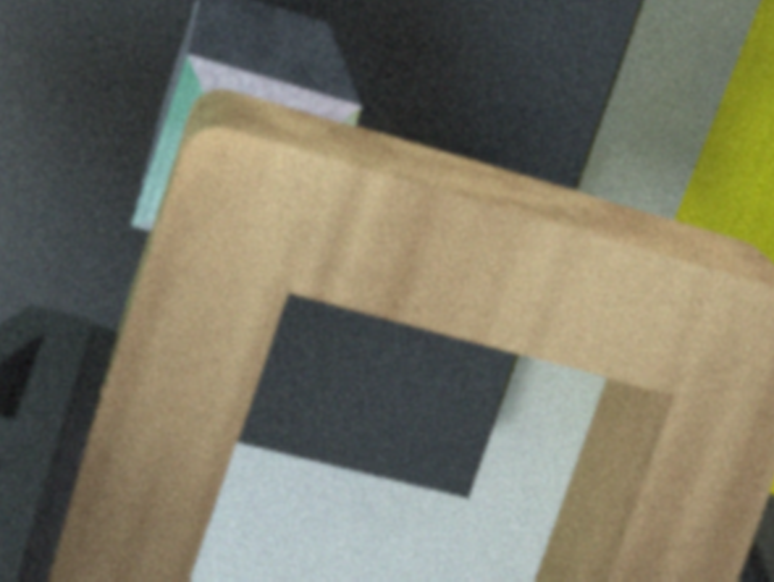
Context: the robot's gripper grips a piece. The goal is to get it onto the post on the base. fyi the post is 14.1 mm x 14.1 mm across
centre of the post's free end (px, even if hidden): (247, 173)
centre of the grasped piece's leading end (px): (399, 449)
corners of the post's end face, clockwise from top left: (204, 92), (331, 129), (290, 251), (163, 216)
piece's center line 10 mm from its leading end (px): (419, 532)
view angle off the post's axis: 17°
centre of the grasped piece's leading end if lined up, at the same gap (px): (248, 224)

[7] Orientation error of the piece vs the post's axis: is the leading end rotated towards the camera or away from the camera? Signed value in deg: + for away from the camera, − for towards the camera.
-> 0

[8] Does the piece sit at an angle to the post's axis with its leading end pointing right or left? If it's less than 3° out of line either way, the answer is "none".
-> none

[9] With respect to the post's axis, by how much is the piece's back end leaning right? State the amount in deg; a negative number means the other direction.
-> 0

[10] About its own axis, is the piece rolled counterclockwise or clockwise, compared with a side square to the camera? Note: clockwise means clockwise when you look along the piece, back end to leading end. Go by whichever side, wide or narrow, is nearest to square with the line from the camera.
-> clockwise

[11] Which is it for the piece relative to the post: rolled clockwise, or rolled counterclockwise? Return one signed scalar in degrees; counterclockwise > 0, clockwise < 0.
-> 0

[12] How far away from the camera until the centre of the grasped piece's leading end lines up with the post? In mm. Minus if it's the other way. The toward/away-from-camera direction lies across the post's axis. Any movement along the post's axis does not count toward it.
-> -18.0

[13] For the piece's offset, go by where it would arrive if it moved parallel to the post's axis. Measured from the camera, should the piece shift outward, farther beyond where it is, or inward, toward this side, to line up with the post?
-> Inward
